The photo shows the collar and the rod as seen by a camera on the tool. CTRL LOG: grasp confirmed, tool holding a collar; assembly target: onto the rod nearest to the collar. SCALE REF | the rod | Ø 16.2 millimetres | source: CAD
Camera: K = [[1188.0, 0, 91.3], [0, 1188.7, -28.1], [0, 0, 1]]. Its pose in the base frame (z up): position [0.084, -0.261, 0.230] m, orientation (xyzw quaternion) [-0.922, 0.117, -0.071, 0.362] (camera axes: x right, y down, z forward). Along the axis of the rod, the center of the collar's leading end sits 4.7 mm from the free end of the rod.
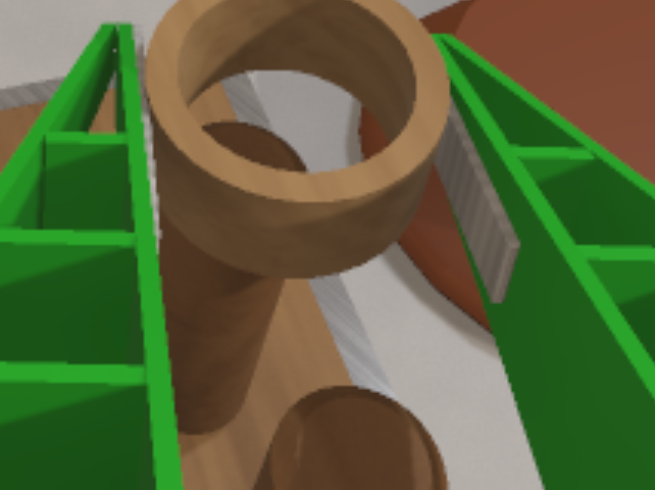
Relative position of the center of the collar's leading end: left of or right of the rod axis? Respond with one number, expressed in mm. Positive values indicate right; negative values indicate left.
4
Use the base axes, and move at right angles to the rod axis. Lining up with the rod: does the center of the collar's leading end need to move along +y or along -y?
+y
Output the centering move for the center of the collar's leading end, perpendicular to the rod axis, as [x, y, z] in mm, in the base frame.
[-3.3, 1.9, 0.0]
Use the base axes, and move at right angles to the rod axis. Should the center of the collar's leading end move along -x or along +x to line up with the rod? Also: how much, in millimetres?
3 mm -x
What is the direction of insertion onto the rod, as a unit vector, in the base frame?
[0.00, 0.00, -1.00]
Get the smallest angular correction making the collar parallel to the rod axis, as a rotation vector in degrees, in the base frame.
[1, 4, 0]
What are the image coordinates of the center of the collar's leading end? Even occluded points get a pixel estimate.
(282, 155)
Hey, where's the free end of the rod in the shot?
(239, 171)
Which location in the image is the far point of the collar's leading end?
(307, 52)
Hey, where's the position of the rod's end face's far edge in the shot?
(252, 127)
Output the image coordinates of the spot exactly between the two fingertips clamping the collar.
(273, 54)
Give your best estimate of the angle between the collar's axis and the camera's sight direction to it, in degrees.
35
